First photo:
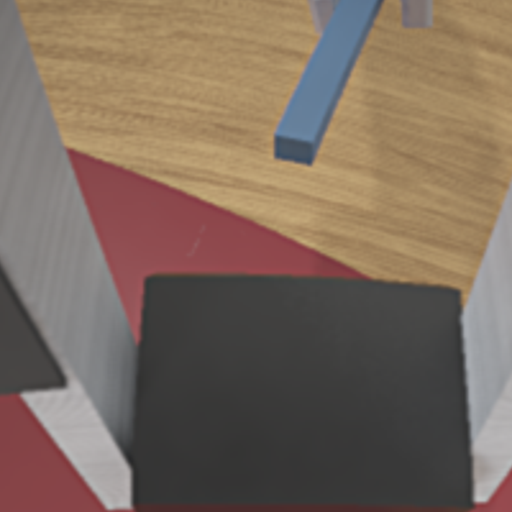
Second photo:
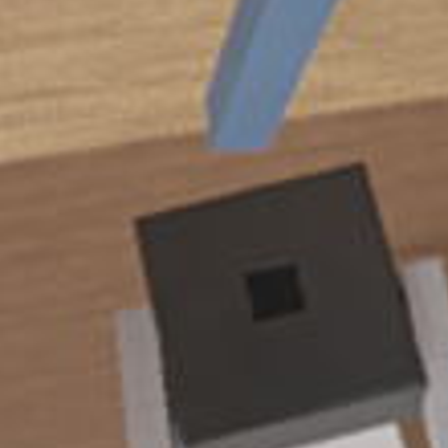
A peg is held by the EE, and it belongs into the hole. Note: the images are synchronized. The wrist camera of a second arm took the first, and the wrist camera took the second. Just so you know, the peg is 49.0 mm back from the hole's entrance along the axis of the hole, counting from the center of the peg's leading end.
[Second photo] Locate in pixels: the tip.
(235, 124)

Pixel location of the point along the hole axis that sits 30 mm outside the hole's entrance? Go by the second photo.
(260, 234)

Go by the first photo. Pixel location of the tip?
(293, 150)

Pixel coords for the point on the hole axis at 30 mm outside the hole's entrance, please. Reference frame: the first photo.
(294, 194)

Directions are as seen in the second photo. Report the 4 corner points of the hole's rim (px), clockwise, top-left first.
(243, 273), (293, 260), (306, 309), (255, 322)

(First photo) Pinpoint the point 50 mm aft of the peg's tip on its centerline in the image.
(356, 13)

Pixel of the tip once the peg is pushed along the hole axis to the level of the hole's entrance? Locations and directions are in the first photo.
(290, 362)

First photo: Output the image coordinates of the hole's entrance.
(293, 339)

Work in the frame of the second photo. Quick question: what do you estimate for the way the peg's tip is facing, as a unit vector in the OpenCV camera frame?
[-0.35, 0.41, 0.84]

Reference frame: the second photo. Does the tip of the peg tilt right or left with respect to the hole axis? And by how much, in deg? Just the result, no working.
Left, 16 degrees

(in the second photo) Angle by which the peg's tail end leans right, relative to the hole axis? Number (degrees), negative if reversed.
16

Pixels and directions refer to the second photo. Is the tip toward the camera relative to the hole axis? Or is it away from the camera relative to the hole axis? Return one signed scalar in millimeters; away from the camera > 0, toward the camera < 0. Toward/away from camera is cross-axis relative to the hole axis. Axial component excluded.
9.6

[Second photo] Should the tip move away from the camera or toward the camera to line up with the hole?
Toward

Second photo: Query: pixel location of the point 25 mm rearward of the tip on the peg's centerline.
(274, 29)

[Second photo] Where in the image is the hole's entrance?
(274, 291)

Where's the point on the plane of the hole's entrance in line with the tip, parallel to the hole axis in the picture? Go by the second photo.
(263, 239)
